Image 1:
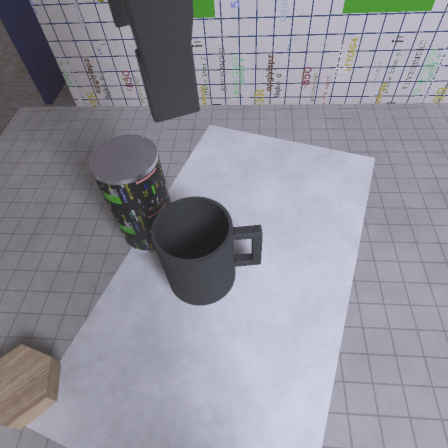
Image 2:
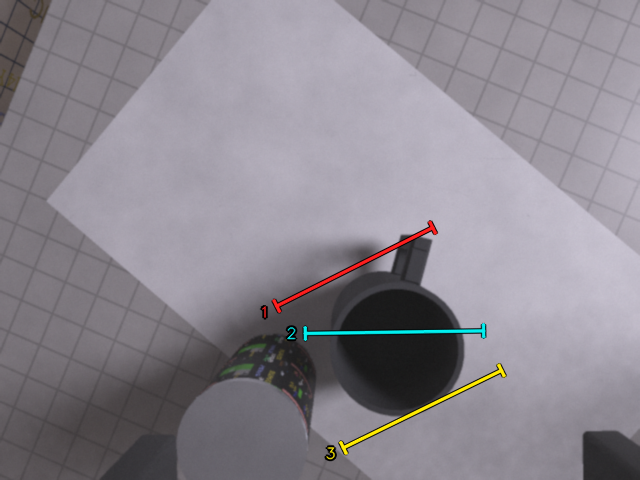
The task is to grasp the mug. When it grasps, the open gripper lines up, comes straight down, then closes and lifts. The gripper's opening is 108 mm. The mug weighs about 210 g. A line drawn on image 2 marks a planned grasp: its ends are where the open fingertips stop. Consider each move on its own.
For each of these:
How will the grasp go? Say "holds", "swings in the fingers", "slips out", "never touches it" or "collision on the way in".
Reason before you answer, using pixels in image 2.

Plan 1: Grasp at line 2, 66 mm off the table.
Open fingertips: [305, 333] and [483, 330]
Way in: clear.
The fingers overlap it by 23 mm from their tips.
Width at the pads: 74 mm
Once gripped, the pads press on it head-on.
Weight: about 210 g
Center of mass: [390, 322], 2 mm horizontally from the middle of where it's gripped
The pads can hold that.
Answer: holds

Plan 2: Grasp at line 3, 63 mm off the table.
Open fingertips: [343, 447] and [501, 370]
Way in: clear.
The fingers overlap it by 26 mm from their tips.
They meet a corner or a slope.
That's too steep for friction to hold.
Answer: slips out
